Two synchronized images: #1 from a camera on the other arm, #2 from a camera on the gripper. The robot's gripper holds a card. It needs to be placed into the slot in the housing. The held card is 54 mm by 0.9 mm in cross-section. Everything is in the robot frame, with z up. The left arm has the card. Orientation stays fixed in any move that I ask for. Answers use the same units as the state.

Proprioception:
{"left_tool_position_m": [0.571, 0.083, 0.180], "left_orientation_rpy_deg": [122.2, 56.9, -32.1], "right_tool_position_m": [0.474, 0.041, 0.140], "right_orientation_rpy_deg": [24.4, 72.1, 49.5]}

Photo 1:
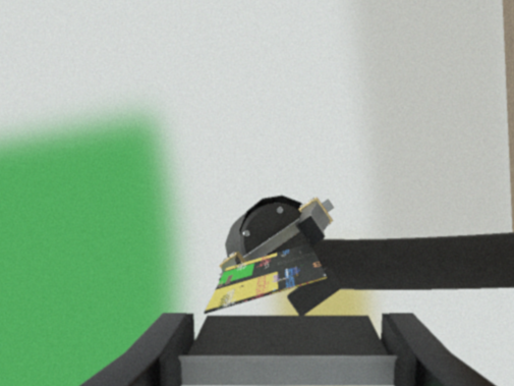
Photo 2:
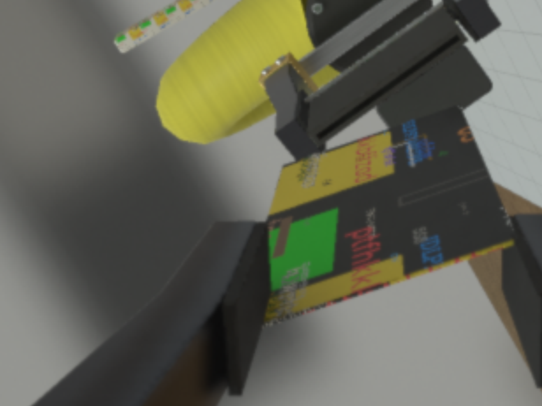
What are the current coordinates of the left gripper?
[0.571, 0.083, 0.180]
